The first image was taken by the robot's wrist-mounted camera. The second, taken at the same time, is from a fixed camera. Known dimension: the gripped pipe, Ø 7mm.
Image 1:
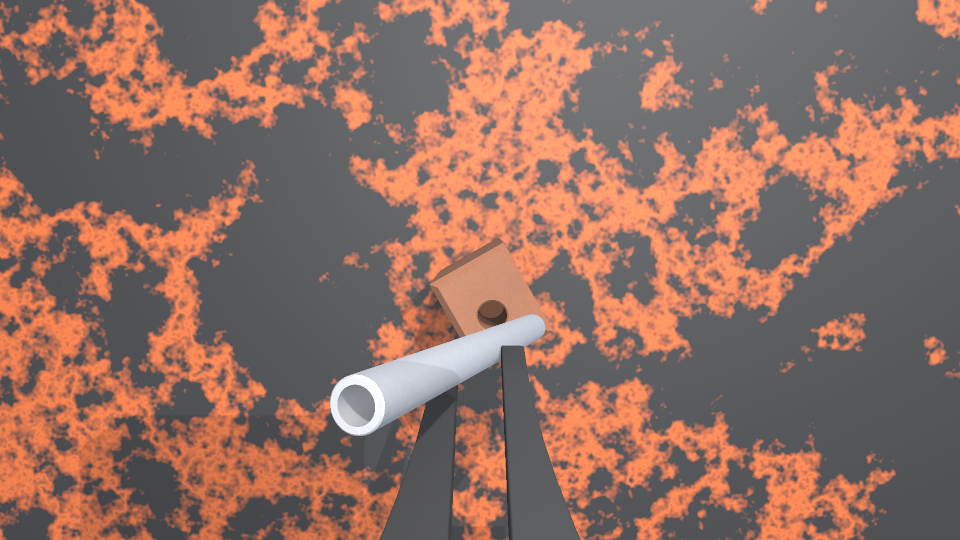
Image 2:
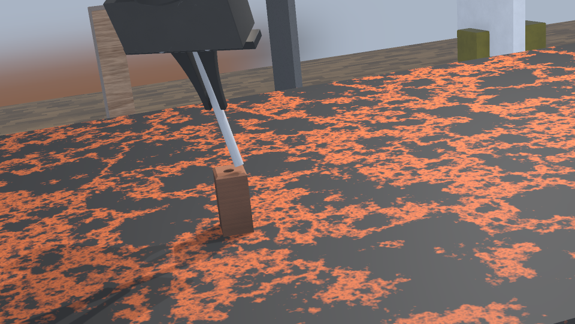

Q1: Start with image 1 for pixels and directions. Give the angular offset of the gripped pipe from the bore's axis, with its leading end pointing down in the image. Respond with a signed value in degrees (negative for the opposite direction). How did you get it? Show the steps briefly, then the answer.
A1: Leading end at (532, 327)
50 mm back along its center line: (475, 352)
If it were straight, that would be at (556, 377)
The difference has a component of 21.3 px up in the image
At about 5.4 px/mm, that's 21.3 / 5.4 = 3.9 mm
Its back end leans asin(3.9 / 50) = 4° that way, so its leading end points down in the image
So: +4
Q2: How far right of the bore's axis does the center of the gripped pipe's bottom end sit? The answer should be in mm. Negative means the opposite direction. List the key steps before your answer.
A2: Leading end at (532, 327), bore at (492, 316)
Gap along the axis ≈ 4.9 mm
Pushed straight in, it lands at (530, 324)
Its miss has a component of 38.6 px right
Scale that way ≈ 3.68 px/mm
Offset = 38.6 / 3.68 = 10.5 mm
So: +10.5
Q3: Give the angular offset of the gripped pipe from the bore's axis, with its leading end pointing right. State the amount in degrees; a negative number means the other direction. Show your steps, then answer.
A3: Leading end at (532, 327)
50 mm back along its center line: (475, 352)
If it were straight, that would be at (556, 377)
The difference has a component of 80.4 px left
At about 5.49 px/mm, that's 80.4 / 5.49 = 14.6 mm
Its back end leans asin(14.6 / 50) = 17° that way, so its leading end points right
So: +17
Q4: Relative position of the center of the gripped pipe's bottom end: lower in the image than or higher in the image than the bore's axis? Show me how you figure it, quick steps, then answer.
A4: Leading end at (532, 327), bore at (492, 316)
Gap along the axis ≈ 4.9 mm
Pushed straight in, it lands at (530, 324)
Its miss has a component of 8.2 px down in the image
Scale that way ≈ 3.64 px/mm
Offset = 8.2 / 3.64 = 2.3 mm
So: lower
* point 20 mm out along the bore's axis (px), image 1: (493, 329)
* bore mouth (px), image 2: (228, 170)
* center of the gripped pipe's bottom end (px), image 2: (239, 165)
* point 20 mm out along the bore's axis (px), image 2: (225, 145)
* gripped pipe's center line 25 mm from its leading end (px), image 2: (227, 133)
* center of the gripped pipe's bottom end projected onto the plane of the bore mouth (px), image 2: (240, 171)
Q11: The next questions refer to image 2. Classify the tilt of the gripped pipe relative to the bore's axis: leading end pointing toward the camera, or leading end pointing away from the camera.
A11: toward
